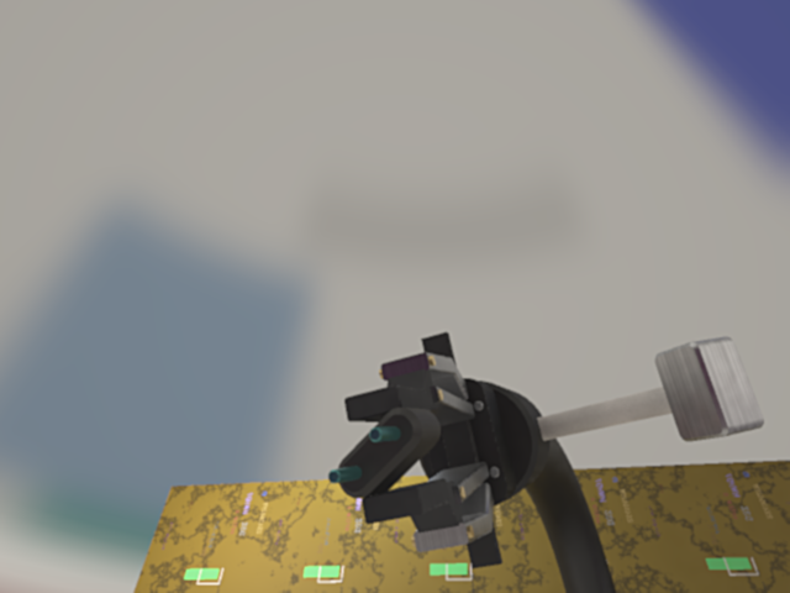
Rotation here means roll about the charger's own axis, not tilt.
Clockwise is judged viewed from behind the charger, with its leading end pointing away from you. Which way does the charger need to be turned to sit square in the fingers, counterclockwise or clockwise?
counterclockwise
